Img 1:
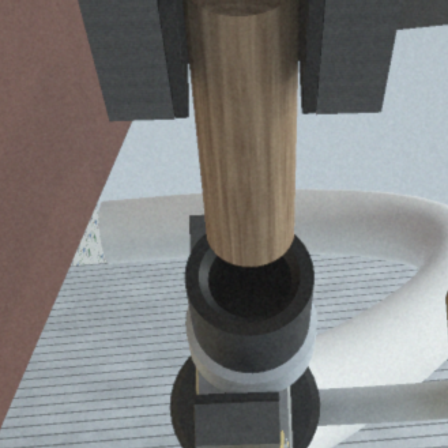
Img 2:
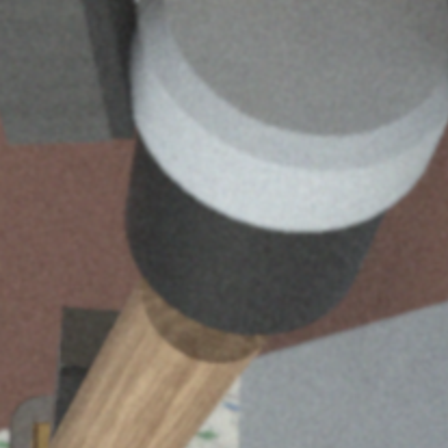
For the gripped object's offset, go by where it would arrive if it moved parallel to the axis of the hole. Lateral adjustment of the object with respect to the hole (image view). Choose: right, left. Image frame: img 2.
Right
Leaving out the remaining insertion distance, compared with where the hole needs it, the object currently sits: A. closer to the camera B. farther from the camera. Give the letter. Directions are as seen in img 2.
A
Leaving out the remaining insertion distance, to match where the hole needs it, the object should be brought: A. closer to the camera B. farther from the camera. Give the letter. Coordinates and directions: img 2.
B
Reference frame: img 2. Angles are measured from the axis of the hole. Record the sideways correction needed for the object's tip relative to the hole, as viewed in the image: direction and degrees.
Left, 9°
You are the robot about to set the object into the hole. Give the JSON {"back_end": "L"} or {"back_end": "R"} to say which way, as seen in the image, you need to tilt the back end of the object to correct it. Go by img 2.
{"back_end": "R"}
